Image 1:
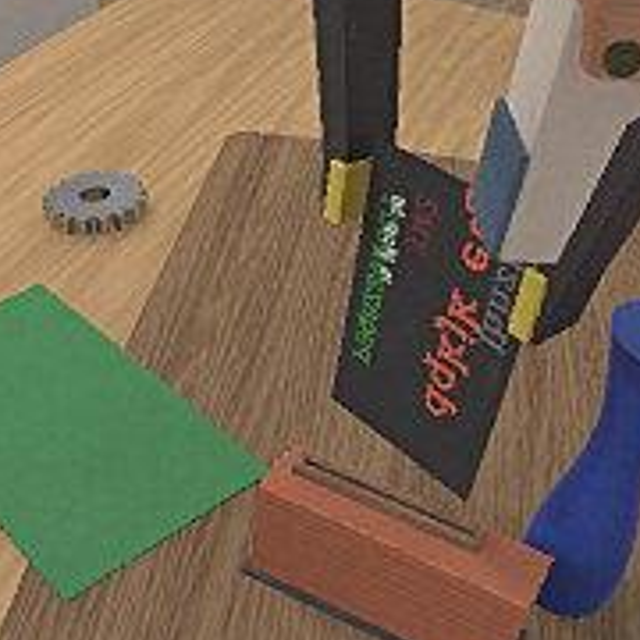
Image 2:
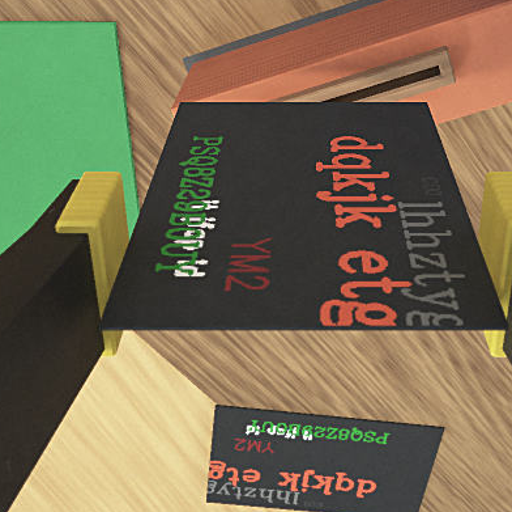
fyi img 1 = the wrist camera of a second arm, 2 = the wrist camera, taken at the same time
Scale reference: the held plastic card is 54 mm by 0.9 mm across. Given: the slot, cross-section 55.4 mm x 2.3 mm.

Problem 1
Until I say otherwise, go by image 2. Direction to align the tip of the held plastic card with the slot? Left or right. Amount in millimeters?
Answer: right, 4.8 mm

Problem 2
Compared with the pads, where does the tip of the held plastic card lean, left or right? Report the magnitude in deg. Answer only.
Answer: 0°

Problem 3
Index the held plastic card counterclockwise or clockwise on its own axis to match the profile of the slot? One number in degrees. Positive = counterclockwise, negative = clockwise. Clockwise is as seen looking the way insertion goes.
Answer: +19

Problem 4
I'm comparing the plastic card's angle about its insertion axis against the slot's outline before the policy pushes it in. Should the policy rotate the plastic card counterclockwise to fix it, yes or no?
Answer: Yes.

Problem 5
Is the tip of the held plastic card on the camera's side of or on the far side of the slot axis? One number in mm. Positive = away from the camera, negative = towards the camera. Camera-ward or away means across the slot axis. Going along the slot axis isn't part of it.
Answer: -4.9
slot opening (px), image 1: (388, 495)
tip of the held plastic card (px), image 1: (396, 447)
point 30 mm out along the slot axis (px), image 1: (406, 416)
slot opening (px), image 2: (324, 106)
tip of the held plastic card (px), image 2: (303, 104)
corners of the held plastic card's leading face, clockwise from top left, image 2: (186, 102), (420, 102), (420, 106), (186, 106)
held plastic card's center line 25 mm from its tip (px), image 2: (303, 148)
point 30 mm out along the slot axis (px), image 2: (322, 157)
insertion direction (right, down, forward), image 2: [0.04, -0.51, 0.86]
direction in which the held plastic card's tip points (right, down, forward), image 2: [0.00, -0.50, 0.86]
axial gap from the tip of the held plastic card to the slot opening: 12.8 mm
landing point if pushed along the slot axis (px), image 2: (305, 84)
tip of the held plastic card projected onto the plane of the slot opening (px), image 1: (389, 479)
